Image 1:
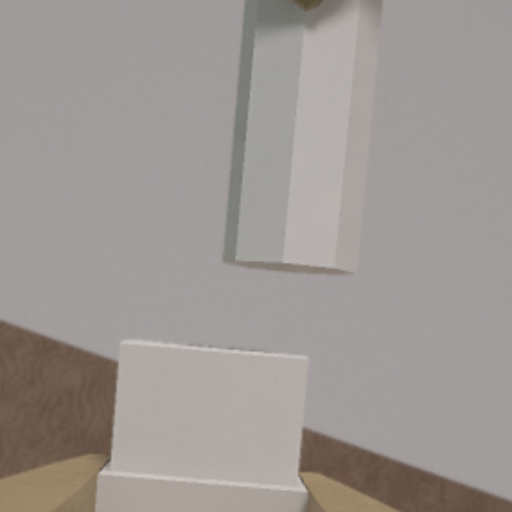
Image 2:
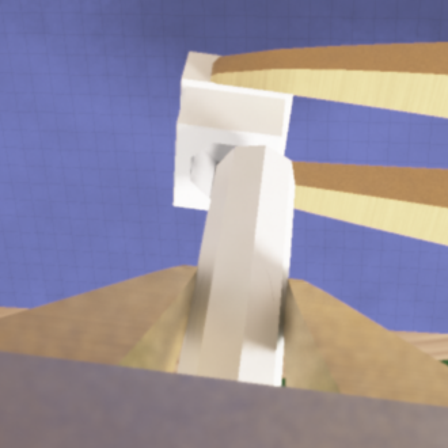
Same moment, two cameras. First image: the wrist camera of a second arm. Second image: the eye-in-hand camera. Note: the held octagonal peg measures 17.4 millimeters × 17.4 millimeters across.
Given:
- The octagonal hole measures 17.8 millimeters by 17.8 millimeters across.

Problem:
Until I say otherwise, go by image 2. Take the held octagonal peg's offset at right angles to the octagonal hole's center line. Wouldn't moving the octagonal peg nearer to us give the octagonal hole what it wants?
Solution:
No

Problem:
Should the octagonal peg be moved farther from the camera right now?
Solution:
Yes

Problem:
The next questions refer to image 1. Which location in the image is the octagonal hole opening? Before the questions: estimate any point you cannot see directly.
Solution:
(214, 347)

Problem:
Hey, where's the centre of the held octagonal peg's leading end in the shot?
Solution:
(288, 268)

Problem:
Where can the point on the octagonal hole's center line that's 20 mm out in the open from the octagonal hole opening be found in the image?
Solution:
(226, 210)

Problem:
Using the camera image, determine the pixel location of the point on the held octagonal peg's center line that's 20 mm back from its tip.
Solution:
(302, 122)

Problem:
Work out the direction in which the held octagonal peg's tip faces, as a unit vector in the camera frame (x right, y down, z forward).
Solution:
[-0.09, 0.99, 0.09]

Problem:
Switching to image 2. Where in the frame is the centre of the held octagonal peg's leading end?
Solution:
(255, 176)

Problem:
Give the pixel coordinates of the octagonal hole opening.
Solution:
(225, 173)

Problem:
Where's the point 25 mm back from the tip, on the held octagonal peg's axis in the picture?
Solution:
(246, 247)

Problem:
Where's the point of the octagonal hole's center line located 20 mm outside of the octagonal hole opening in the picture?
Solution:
(216, 224)

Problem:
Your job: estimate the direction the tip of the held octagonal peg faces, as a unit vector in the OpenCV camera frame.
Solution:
[0.07, -0.67, 0.74]

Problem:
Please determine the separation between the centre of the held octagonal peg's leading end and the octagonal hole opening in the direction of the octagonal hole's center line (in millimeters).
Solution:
11.9

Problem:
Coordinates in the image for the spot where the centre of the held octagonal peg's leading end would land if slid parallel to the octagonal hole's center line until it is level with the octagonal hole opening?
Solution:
(259, 147)

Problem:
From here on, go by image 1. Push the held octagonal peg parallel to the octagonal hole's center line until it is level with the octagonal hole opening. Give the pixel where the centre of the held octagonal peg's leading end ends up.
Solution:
(281, 353)

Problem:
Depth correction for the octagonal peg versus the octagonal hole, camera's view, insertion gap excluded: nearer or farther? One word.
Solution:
farther

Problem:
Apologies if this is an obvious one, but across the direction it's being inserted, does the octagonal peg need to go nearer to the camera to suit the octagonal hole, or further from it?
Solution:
further
